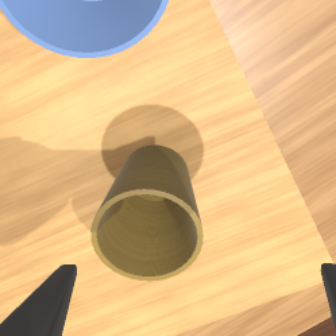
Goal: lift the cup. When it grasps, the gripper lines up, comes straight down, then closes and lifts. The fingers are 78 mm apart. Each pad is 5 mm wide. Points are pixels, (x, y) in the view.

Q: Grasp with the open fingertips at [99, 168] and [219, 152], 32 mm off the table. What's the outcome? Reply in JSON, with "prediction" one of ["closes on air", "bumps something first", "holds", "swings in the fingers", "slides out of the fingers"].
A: {"prediction": "slides out of the fingers"}
